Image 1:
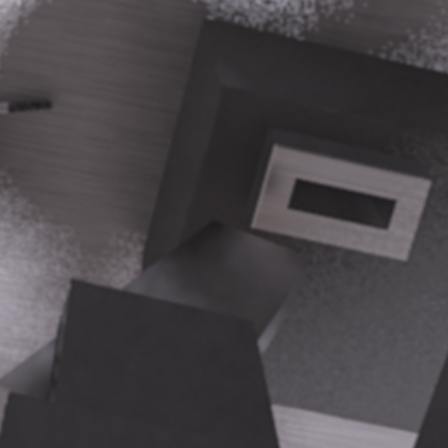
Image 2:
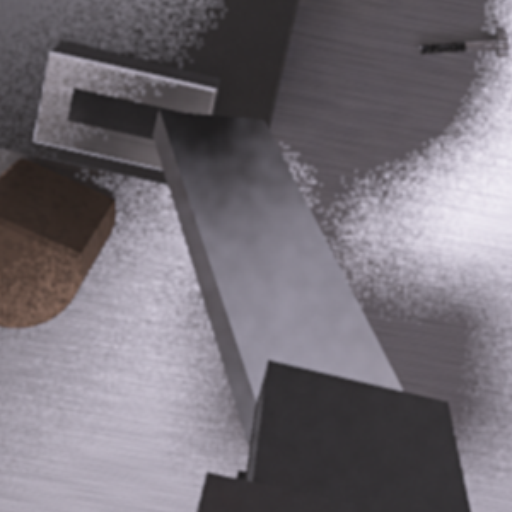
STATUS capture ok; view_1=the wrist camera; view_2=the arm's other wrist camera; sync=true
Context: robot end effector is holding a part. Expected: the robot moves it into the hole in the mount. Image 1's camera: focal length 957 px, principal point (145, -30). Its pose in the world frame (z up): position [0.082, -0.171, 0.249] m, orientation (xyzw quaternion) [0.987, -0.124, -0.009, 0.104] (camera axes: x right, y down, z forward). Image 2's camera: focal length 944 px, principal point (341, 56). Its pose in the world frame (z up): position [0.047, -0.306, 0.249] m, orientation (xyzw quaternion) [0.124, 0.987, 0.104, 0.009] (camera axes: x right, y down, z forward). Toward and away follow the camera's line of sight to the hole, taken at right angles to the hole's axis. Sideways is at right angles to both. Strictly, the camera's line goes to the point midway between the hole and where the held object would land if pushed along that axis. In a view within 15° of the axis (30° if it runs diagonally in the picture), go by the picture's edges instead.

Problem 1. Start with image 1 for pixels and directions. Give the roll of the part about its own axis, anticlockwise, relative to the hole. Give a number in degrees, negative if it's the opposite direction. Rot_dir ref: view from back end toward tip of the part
-1.4

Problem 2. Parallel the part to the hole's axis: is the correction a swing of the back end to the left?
no

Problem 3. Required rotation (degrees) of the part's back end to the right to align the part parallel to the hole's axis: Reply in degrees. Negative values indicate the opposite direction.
+12.0

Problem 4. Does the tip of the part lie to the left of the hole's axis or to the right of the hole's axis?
left

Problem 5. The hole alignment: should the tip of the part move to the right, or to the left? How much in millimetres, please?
right, 18.8 mm

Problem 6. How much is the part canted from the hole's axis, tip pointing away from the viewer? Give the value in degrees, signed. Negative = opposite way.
+21.3
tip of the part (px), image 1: (258, 252)
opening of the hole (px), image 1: (342, 204)
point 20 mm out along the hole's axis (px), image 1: (364, 252)
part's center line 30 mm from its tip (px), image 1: (221, 291)
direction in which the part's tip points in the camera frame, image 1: [0.31, 0.07, 0.95]
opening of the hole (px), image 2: (123, 116)
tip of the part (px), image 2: (209, 127)
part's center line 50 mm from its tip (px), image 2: (284, 309)
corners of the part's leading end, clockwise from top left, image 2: (158, 109), (264, 119), (256, 144), (152, 135)
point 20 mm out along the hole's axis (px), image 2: (99, 146)
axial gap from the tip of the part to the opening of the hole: 15.6 mm
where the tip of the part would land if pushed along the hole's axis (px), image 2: (219, 105)
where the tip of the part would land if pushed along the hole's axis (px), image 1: (249, 214)

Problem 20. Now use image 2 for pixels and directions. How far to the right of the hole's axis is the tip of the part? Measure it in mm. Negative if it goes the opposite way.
+19.2

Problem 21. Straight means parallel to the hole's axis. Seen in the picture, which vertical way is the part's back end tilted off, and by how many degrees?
Down, 15.2°

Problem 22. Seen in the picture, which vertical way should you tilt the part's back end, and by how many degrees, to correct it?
Up, 15.2°
